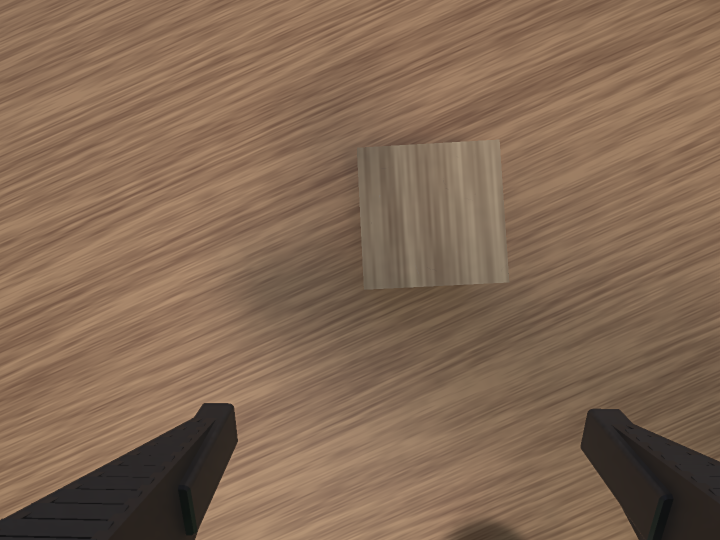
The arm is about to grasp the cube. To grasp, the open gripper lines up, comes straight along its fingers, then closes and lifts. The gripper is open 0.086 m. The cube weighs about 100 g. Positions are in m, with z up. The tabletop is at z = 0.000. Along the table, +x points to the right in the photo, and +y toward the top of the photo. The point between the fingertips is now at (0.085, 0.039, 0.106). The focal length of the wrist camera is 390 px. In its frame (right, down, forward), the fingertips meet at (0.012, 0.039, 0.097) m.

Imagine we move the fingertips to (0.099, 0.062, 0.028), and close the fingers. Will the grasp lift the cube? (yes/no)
no

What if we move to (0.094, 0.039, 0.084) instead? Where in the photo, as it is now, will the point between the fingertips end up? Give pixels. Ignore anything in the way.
(430, 400)

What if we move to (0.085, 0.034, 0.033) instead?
(391, 377)

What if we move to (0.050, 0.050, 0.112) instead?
(259, 386)

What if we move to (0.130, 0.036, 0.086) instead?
(553, 414)

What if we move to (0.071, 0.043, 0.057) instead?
(357, 367)

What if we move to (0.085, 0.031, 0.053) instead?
(394, 397)

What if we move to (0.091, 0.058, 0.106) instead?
(431, 348)

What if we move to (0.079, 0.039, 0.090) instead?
(381, 406)
